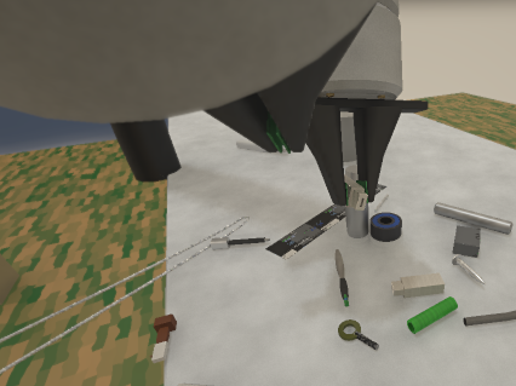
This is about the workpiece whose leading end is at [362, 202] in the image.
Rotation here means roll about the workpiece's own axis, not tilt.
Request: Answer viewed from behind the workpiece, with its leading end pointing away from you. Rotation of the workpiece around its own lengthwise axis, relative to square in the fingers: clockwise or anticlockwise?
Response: Anticlockwise
